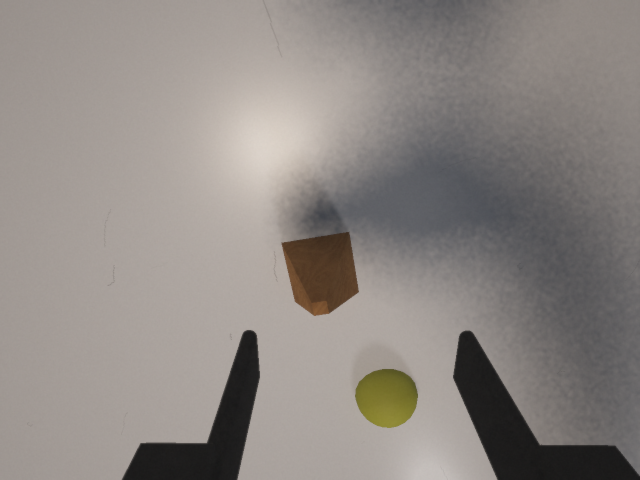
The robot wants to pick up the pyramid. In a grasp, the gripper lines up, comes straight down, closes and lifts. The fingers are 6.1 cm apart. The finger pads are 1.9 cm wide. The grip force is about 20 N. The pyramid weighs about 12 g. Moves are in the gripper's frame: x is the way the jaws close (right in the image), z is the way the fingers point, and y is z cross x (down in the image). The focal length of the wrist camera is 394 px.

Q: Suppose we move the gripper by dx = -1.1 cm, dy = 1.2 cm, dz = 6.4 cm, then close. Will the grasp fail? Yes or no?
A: No
